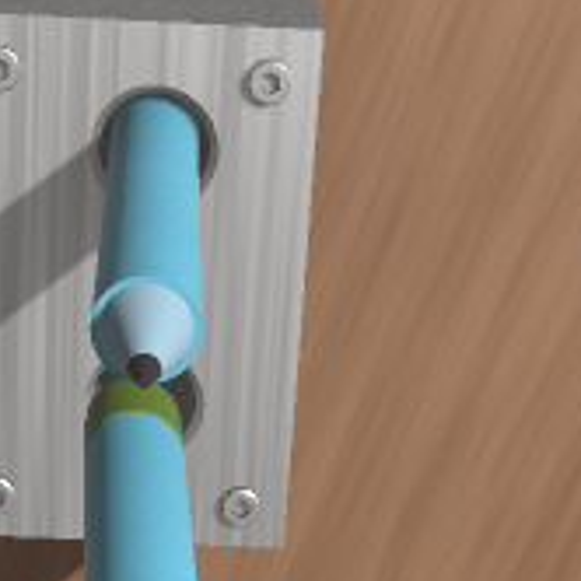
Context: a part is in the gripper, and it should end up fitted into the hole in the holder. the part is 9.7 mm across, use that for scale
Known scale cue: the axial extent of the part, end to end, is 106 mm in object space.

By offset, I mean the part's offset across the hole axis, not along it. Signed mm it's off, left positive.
1 mm

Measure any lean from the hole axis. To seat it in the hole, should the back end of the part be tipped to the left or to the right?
left

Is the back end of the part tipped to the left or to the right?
right

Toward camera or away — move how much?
10 mm away from the camera.

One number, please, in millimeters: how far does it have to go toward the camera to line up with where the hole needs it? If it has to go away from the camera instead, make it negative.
-10 mm
